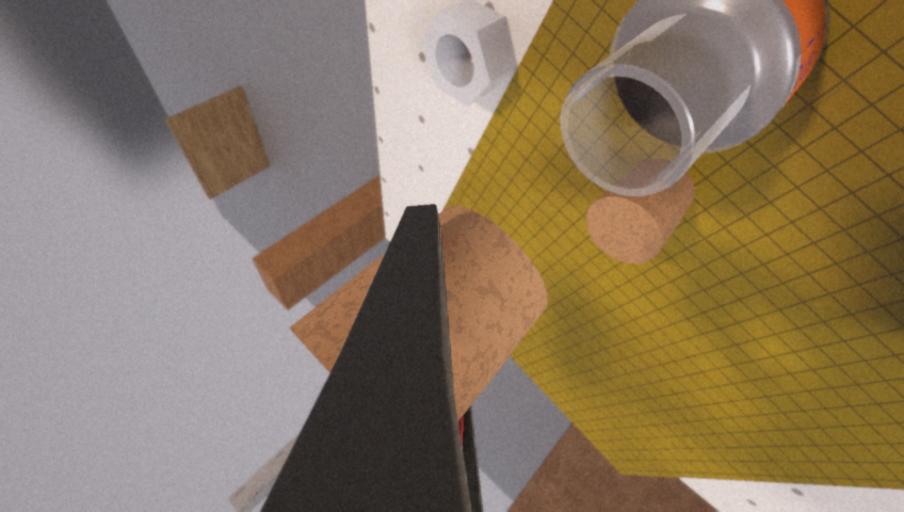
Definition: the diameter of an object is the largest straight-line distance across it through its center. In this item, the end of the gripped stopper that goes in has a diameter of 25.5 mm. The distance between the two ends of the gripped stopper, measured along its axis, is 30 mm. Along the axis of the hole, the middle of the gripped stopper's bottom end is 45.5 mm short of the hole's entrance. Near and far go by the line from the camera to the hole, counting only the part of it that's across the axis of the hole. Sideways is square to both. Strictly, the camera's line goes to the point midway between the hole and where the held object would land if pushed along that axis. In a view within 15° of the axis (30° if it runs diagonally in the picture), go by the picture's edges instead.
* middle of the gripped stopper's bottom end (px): (490, 261)
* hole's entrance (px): (619, 136)
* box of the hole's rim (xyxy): [567, 76, 681, 188]
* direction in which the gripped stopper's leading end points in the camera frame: [0.69, -0.64, 0.34]
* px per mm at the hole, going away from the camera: 4.0
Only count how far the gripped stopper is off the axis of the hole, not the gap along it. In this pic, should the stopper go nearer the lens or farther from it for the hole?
Farther
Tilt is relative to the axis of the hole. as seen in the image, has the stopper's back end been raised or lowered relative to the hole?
it's been lowered.
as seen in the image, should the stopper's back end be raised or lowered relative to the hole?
it should be raised.
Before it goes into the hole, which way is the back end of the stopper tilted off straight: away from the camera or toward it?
The back end is tilted 8° away from the camera.
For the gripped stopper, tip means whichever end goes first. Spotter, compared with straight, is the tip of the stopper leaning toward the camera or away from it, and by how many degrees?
Toward the camera, 8°
